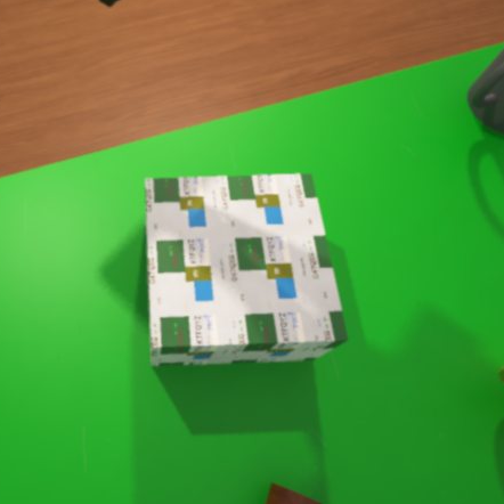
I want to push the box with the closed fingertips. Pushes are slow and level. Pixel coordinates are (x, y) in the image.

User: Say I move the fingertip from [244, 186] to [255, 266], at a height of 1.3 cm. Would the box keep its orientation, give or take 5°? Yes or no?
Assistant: No
